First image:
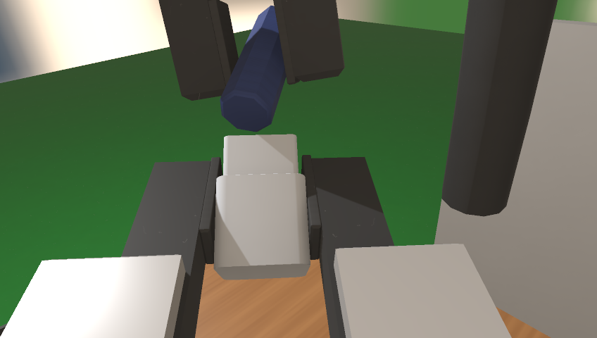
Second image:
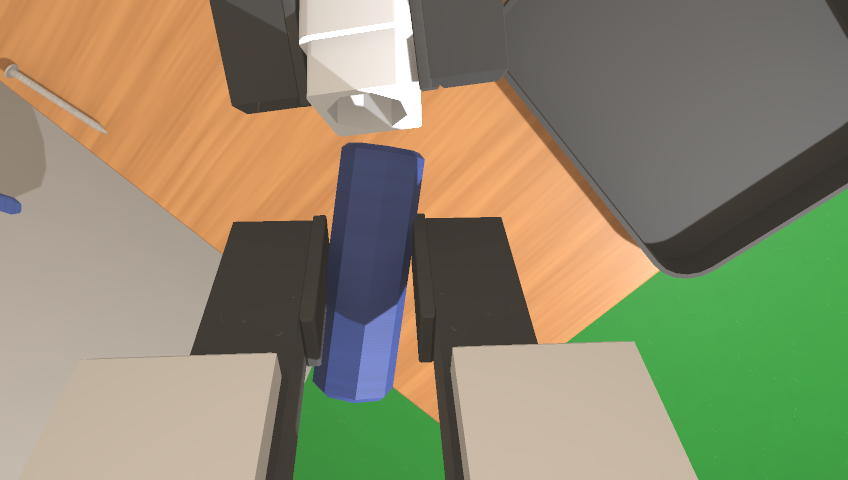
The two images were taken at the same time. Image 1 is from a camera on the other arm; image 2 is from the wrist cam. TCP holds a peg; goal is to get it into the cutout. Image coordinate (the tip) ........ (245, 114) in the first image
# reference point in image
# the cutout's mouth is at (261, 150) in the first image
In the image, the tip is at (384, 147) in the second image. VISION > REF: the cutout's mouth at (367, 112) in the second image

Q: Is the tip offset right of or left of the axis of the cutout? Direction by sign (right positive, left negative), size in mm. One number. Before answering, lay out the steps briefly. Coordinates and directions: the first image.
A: Tip at (245, 114), cutout at (261, 150)
Gap along the axis ≈ 9.0 mm
Pushed straight in, it lands at (245, 145)
Its miss has a component of 16.5 px left
Scale that way ≈ 3.91 px/mm
Offset = 16.5 / 3.91 = 4.2 mm
So: -4.2
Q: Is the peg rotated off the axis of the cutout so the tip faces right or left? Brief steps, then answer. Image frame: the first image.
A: Tip at (245, 114)
30 mm back along its center line: (269, 49)
If it were straight, that would be at (245, 24)
The difference has a component of 24.9 px right
At about 3.36 px/mm, that's 24.9 / 3.36 = 7.4 mm
Its rear end leans asin(7.4 / 30) = 14° that way, so its tip points left
So: Left
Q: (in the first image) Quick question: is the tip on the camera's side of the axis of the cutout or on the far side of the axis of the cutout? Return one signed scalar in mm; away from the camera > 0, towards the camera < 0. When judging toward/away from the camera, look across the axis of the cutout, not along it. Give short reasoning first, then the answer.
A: The first image: tip at (245, 114), cutout at (261, 150)
The second image: tip at (384, 147), cutout at (367, 112)
Let g be the gap along the axis, d the offset away from the first image's camera, and s the offset to the right in the first image
s ≈ -4.2 mm
In the first image it looks 9.5 mm out along the axis: 0.9 g - 0.43 d - 0.01 s = 9.5
In the second image it looks 6.0 mm out along the axis: 0.9 g + 0.42 d + 0.15 s = 6.0
Solving: g = 8.9 mm, d = -3.3 mm
So: -3.3
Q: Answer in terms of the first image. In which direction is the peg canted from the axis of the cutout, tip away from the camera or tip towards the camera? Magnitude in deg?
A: Towards, 16 deg
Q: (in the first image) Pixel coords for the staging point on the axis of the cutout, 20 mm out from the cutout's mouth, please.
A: (260, 86)
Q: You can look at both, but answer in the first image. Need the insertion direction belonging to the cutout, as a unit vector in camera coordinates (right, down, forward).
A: [0.05, 0.93, -0.38]
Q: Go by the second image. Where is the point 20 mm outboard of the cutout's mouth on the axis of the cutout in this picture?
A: (369, 215)
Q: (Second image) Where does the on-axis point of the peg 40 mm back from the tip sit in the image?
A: (355, 366)
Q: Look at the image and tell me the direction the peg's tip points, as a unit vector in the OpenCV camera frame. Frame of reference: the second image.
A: [0.14, -0.98, -0.10]
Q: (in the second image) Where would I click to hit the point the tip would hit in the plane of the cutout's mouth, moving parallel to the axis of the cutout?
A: (383, 101)
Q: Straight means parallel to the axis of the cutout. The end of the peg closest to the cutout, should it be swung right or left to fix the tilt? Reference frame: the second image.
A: It should be swung left.
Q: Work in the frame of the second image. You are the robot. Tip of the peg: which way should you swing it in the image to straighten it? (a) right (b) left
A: b
